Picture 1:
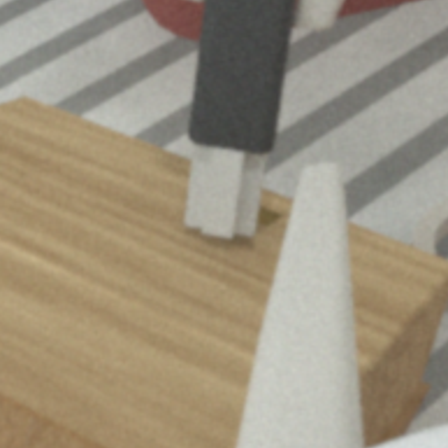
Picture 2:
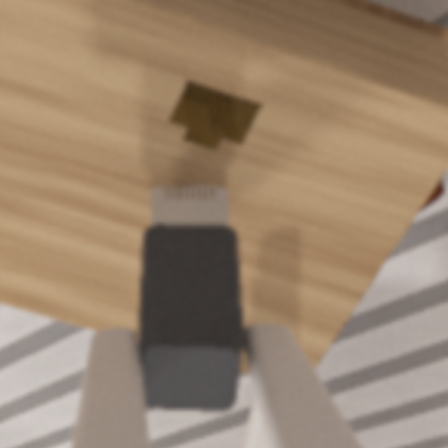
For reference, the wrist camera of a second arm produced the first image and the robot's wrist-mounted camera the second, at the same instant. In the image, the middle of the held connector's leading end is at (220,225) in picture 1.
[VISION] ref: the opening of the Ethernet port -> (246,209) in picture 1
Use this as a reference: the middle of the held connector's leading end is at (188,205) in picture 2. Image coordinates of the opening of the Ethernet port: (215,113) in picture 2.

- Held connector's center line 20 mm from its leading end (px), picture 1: (236,111)
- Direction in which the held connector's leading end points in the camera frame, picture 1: [-0.14, 0.91, 0.38]
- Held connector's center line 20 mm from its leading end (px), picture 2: (188,274)
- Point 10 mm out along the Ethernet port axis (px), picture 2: (221,146)
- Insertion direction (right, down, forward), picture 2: [0.04, -0.67, 0.74]
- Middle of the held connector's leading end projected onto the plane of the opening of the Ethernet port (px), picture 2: (187,197)
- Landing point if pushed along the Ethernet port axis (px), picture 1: (218,237)
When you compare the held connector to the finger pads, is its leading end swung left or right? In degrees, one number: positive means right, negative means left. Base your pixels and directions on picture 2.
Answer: +6.0
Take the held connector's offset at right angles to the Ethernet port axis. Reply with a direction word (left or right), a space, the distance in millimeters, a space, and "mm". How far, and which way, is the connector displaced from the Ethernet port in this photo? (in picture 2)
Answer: left 6.4 mm
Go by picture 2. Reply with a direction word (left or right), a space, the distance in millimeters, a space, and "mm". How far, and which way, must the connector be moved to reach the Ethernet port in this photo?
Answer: right 6.4 mm
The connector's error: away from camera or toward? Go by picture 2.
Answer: Away from the camera.
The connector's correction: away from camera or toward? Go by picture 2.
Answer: Toward the camera.
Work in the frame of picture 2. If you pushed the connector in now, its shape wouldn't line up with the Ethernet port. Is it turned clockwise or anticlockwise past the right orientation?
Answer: It's turned anticlockwise past it.
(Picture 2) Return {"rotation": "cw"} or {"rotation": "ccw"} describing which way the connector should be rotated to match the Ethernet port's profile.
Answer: {"rotation": "cw"}
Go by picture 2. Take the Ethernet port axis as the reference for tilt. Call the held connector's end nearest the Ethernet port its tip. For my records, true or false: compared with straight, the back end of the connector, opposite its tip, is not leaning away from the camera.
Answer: True
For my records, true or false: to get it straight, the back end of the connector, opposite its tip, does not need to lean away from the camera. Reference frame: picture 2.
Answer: False
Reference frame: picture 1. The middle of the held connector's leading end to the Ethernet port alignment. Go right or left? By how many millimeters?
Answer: 3.8 mm right
